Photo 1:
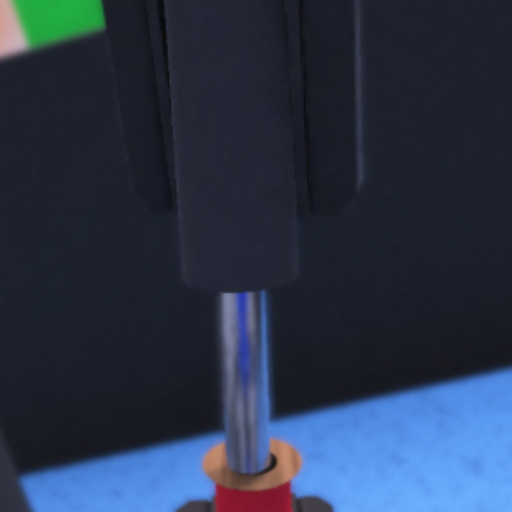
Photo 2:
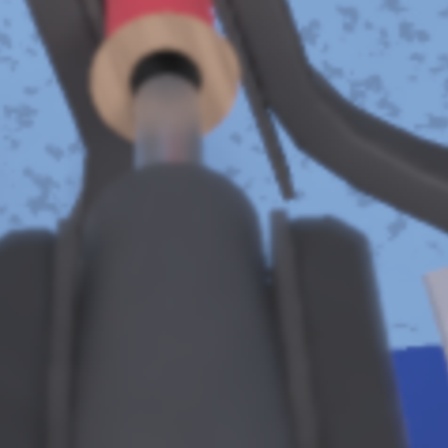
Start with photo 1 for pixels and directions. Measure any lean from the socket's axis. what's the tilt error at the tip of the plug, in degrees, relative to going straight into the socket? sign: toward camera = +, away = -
+3.2°
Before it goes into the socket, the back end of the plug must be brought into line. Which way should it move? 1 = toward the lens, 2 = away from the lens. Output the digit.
1
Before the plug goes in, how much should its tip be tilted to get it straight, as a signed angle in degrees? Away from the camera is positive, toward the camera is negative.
+3.2°
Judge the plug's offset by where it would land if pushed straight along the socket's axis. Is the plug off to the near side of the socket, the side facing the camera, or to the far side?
near
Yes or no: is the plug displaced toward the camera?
Yes
